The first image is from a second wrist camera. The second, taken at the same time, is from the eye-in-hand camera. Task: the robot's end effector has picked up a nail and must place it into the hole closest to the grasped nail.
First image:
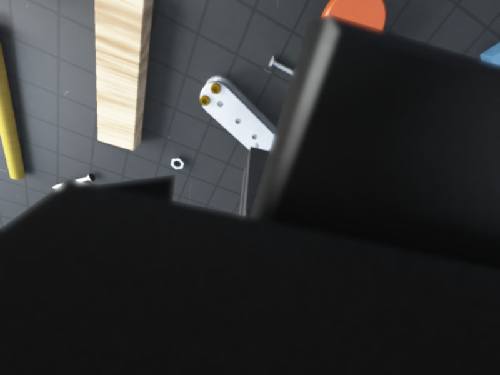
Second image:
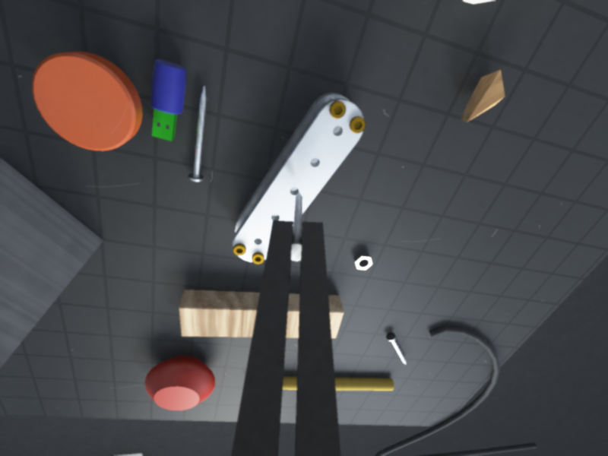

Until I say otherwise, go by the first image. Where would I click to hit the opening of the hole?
(254, 137)
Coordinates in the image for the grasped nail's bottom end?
(256, 142)
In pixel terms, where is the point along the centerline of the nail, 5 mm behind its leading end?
(256, 145)
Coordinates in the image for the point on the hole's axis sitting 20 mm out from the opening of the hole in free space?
(254, 150)
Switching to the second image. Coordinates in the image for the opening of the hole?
(294, 191)
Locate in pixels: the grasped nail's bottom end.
(299, 192)
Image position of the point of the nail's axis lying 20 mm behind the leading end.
(298, 216)
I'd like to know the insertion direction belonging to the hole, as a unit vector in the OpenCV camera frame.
[-0.10, -0.53, 0.84]
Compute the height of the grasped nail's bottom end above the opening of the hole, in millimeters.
4.4 mm
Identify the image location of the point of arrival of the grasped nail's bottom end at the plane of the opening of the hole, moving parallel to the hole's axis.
(298, 188)
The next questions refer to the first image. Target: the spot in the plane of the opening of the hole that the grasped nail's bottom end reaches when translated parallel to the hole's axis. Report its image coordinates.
(256, 139)
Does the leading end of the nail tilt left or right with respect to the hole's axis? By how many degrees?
Right, 1°
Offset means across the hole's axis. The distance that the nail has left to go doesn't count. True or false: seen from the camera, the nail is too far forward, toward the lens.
False
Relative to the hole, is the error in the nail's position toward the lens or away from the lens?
Away from the lens
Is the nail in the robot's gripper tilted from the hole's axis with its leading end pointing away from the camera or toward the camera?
Away
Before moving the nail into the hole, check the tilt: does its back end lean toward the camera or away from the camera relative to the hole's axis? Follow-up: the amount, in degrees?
Toward, 7°
